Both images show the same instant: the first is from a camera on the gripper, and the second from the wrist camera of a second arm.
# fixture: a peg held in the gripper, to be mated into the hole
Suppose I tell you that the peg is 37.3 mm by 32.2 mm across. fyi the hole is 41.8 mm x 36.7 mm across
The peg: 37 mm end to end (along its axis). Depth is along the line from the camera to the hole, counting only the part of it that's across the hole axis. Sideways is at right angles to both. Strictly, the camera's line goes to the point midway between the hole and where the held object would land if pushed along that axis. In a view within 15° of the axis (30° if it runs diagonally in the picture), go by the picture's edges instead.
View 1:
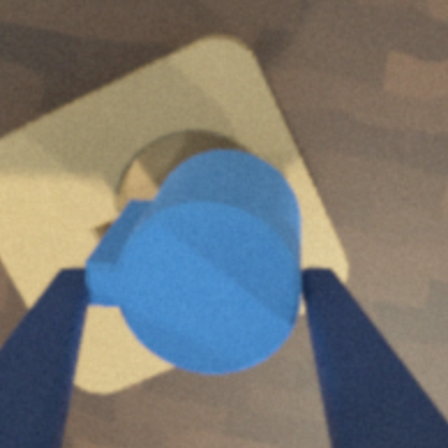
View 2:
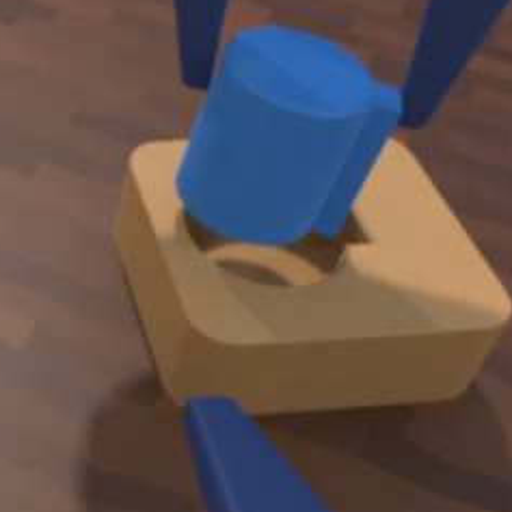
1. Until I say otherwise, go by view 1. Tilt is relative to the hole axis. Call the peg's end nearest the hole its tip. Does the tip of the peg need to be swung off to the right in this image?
No.
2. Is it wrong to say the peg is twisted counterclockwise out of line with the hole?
Yes
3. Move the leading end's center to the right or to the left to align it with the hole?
Left
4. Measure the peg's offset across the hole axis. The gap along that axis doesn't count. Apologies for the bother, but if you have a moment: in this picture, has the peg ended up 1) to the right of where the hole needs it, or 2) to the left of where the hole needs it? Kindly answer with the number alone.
1
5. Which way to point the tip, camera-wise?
Away from the camera.
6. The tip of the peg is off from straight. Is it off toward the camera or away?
toward
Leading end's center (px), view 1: [227, 219]
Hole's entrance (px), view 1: [196, 212]
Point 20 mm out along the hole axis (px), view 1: [191, 241]
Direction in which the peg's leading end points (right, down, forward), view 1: [0.14, -0.28, 0.95]
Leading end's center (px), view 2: [242, 201]
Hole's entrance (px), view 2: [266, 227]
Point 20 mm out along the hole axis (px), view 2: [290, 160]
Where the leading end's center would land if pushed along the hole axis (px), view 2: [236, 220]
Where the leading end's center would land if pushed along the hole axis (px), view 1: [227, 211]
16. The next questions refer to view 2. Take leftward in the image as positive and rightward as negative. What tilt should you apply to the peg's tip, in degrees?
-5°
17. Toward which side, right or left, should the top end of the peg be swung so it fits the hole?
left
